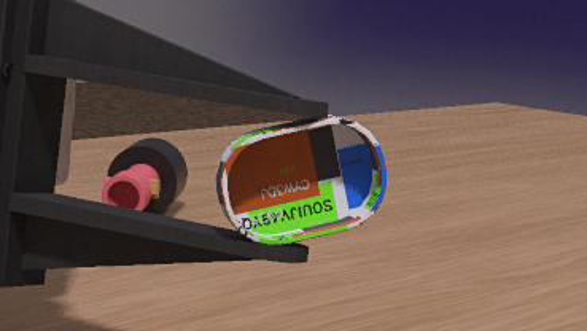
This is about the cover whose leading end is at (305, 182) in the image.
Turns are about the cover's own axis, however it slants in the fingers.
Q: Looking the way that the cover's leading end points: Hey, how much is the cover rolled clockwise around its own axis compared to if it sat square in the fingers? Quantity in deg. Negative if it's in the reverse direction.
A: 20

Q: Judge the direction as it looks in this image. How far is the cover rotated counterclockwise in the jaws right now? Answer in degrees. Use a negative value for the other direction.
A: 20

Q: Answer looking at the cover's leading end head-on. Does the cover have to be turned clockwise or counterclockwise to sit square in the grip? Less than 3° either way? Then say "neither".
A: Clockwise

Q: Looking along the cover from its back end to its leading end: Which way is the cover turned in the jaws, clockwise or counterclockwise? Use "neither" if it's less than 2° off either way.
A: Clockwise
